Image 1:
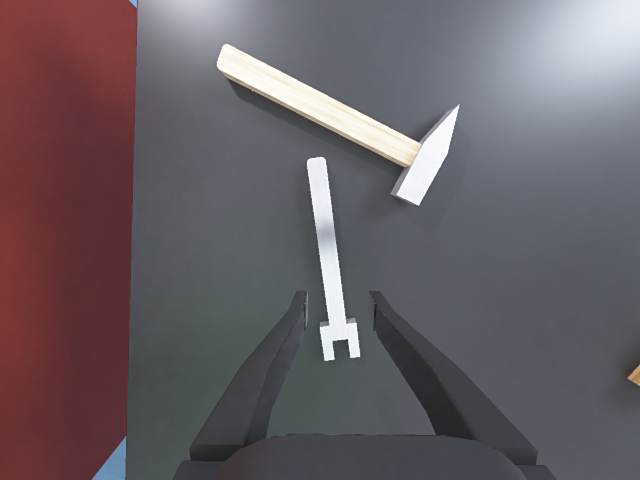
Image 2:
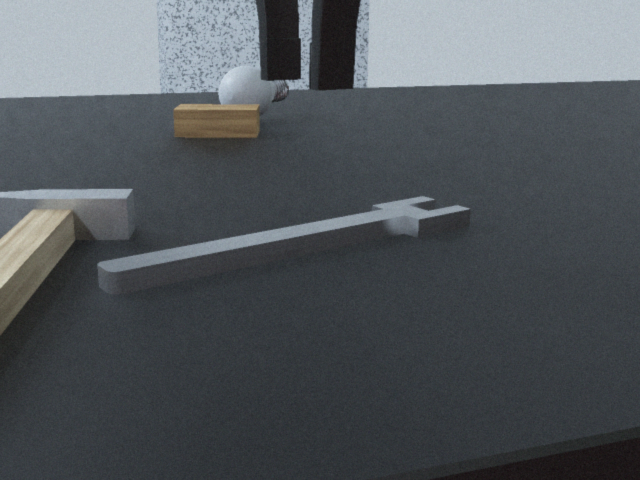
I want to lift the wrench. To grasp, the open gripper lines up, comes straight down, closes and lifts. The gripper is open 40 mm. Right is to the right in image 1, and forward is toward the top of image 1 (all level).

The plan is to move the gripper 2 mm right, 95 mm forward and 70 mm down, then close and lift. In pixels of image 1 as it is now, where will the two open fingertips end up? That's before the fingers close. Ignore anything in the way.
(314, 162) and (361, 162)

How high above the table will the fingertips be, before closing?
5 mm

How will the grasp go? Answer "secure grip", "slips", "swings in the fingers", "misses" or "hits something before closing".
hits something before closing
